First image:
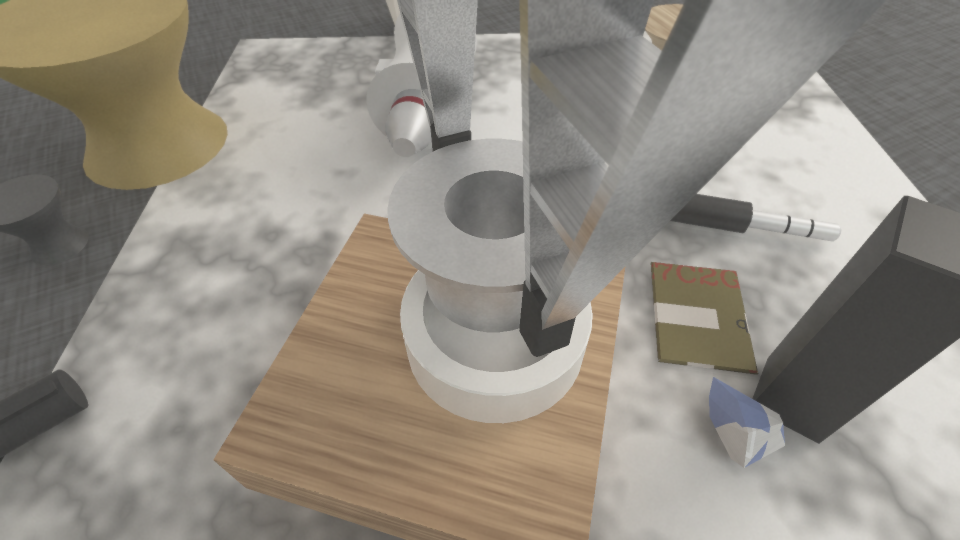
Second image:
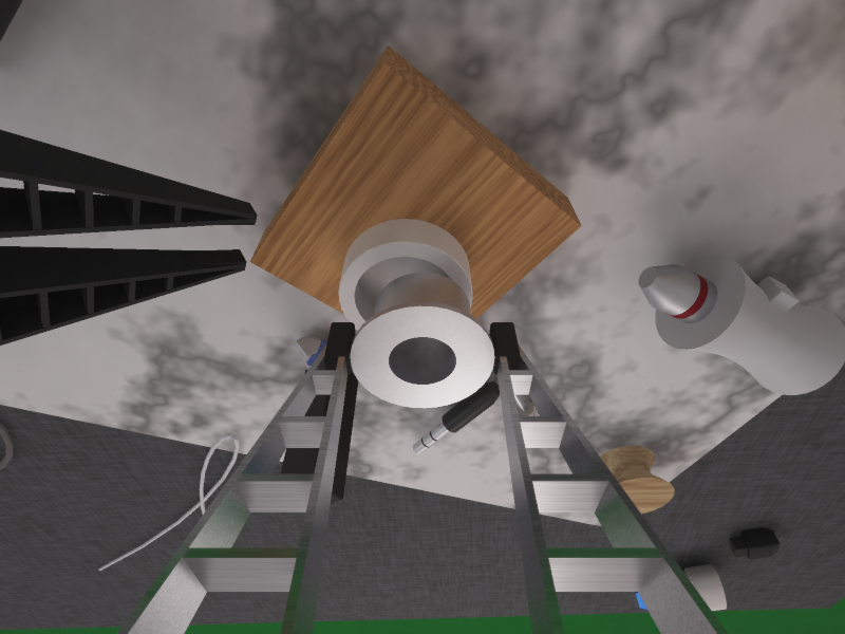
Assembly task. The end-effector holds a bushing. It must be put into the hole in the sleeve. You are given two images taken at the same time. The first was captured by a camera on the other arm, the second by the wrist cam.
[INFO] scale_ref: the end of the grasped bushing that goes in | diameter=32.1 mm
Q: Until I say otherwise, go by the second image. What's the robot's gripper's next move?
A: Move the bushing 5.8 mm left and 1.4 mm closer to the camera. Then guide it straight in.
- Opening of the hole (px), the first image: [495, 306]
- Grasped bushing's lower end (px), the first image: [492, 275]
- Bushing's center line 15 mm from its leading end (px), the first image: [493, 232]
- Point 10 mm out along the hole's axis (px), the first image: [496, 280]
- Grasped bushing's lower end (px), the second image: [422, 311]
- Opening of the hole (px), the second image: [405, 299]
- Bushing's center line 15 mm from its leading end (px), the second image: [422, 342]
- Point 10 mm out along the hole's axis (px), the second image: [404, 318]
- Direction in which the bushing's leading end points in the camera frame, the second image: [0.00, -0.65, 0.76]
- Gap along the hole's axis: 4.4 mm
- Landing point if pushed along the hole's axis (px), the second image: [422, 303]
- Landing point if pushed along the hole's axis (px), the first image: [492, 287]
